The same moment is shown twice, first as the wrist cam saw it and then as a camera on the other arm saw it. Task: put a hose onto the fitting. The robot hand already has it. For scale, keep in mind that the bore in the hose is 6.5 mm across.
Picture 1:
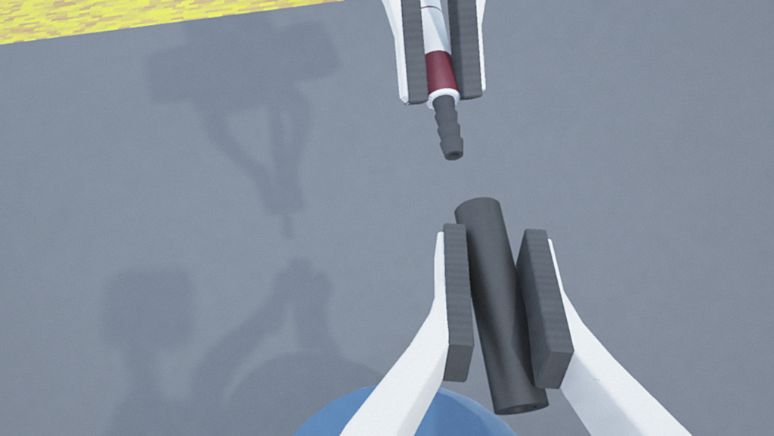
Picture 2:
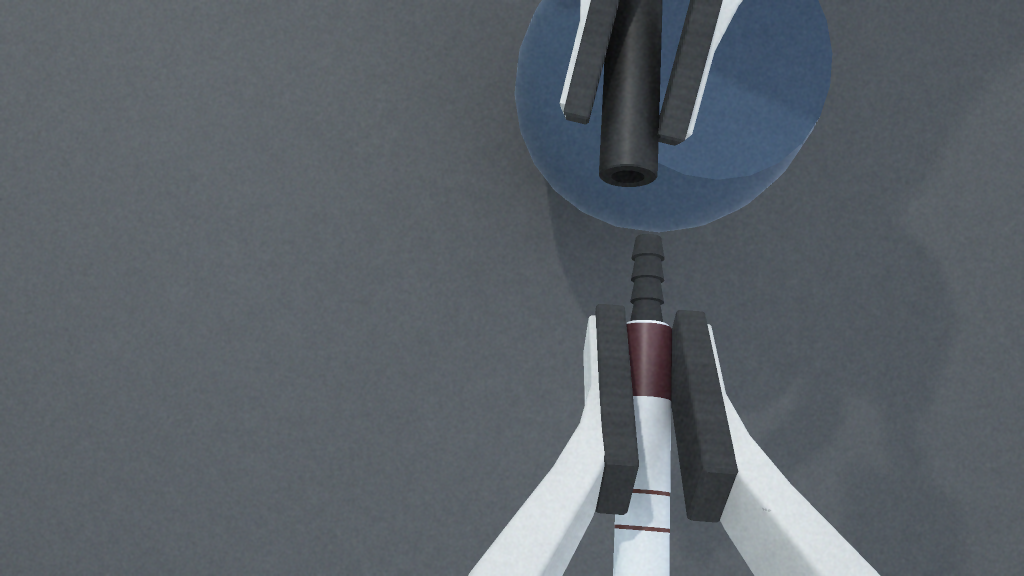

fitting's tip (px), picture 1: (454, 155)
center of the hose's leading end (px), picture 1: (476, 208)
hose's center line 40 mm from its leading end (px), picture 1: (512, 370)
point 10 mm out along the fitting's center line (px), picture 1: (460, 190)
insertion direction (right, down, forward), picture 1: [-0.11, -0.89, 0.44]
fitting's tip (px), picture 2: (648, 238)
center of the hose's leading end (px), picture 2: (627, 176)
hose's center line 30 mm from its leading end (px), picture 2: (633, 41)
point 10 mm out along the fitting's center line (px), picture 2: (649, 189)
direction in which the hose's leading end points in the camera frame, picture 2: [-0.08, 0.96, -0.25]
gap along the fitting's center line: 14 mm
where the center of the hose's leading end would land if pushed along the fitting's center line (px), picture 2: (625, 242)
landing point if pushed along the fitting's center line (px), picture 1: (467, 160)

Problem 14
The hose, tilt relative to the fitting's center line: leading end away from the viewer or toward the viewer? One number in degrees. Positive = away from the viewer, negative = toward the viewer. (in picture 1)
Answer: 3

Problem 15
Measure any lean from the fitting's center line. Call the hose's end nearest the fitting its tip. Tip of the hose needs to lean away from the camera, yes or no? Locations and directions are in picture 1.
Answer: No

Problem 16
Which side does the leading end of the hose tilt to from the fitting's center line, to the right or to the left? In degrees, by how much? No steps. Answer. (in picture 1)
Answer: left, 1°

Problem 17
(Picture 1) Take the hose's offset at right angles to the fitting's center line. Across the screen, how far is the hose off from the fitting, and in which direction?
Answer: 3 mm to the right

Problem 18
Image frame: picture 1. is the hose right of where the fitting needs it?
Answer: yes

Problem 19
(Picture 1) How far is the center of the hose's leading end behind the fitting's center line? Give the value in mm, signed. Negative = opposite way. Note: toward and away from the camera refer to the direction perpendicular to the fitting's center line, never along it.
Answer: 4

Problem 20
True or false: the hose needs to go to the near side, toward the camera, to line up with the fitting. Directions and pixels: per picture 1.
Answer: True
